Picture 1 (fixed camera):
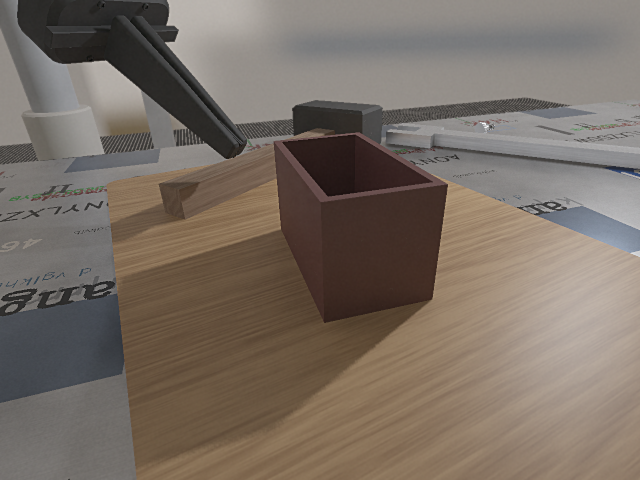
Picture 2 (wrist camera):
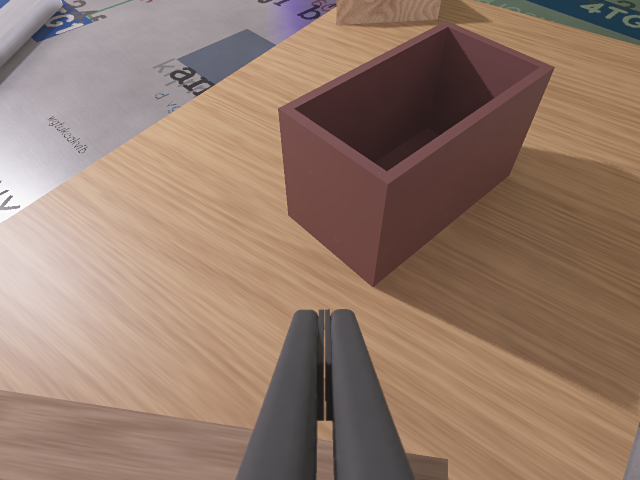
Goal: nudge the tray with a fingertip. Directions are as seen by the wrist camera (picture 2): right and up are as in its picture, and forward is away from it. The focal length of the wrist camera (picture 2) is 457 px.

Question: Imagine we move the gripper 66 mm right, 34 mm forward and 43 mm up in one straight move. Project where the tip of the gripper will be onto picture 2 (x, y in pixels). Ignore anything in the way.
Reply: (515, 186)

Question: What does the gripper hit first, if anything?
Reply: Nothing

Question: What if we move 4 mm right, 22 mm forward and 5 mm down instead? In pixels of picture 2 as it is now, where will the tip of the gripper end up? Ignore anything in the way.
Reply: (335, 333)

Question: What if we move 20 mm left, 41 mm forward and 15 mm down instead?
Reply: (267, 350)

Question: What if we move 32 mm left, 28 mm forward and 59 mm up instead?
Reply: (226, 136)

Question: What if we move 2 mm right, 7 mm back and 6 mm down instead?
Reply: (330, 361)
